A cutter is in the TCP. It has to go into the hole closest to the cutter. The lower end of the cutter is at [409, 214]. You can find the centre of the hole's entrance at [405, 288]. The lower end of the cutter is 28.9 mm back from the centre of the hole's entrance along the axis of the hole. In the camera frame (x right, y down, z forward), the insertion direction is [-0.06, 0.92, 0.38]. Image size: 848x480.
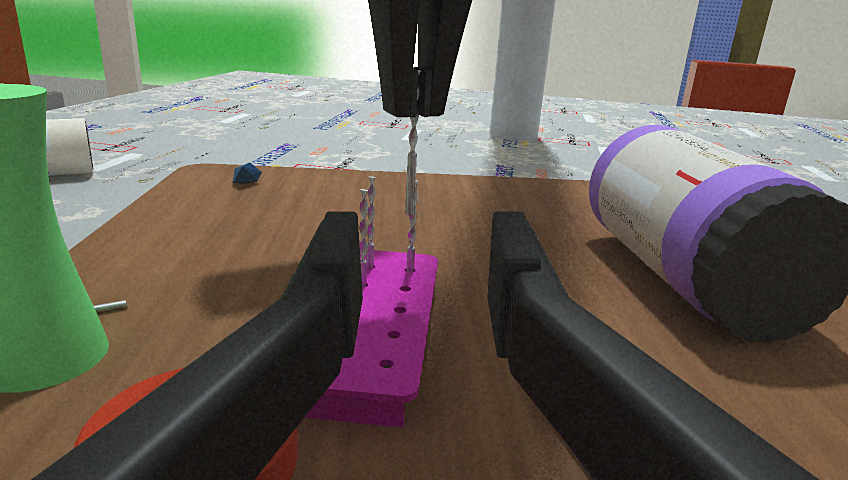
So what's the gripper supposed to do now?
It's lined up and straight, so push it straight in.
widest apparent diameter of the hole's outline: 12 px
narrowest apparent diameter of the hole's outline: 5 px
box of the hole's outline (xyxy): [399, 285, 411, 291]
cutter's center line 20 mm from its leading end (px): [412, 158]
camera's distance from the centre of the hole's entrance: 21.3 cm
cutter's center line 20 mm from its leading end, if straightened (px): [412, 158]
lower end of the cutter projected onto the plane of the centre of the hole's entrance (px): [405, 288]
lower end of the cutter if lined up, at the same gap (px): [409, 214]
